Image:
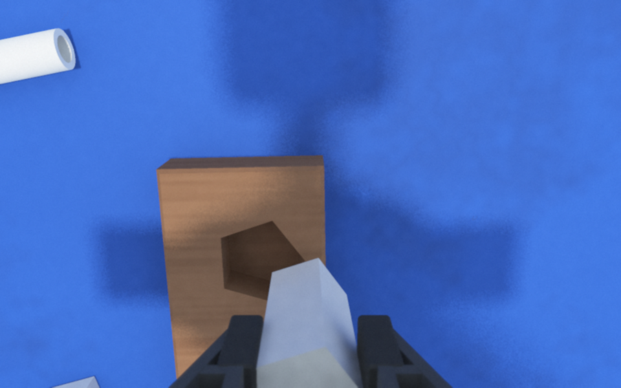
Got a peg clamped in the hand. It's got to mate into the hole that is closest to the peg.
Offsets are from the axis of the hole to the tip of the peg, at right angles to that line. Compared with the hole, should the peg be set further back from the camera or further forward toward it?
Further forward
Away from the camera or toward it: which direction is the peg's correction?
Toward the camera.
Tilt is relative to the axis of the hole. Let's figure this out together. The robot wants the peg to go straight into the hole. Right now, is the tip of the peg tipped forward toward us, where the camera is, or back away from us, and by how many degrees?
Back away from us, 2 degrees.
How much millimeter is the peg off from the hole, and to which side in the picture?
13.3 mm to the right
